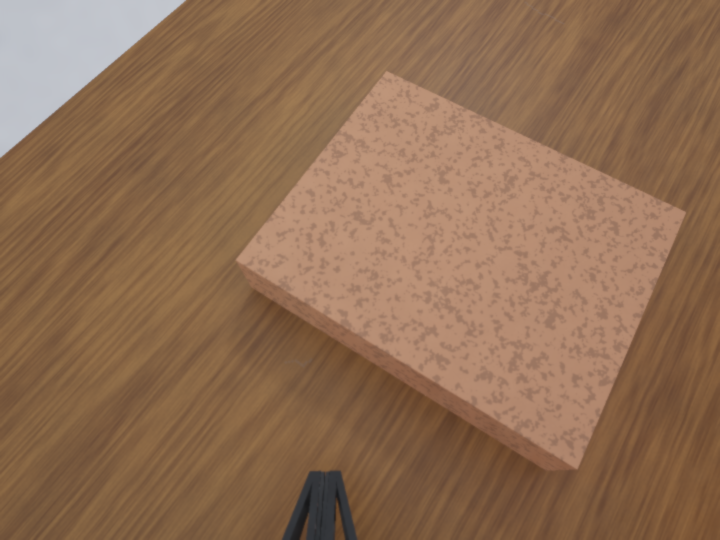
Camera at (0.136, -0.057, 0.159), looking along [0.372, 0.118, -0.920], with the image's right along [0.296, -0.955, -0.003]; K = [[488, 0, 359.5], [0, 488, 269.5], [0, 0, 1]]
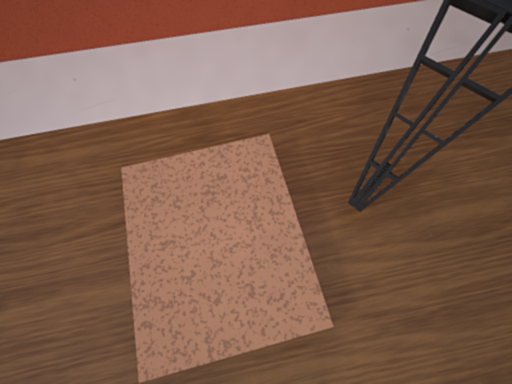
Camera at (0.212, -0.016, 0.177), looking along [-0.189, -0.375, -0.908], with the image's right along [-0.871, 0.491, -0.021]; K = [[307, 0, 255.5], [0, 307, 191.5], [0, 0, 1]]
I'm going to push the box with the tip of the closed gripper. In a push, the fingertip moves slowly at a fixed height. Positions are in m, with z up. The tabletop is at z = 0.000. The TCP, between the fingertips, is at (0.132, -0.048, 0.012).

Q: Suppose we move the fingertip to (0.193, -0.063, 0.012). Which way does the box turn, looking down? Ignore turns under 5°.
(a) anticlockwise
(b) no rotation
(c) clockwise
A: b
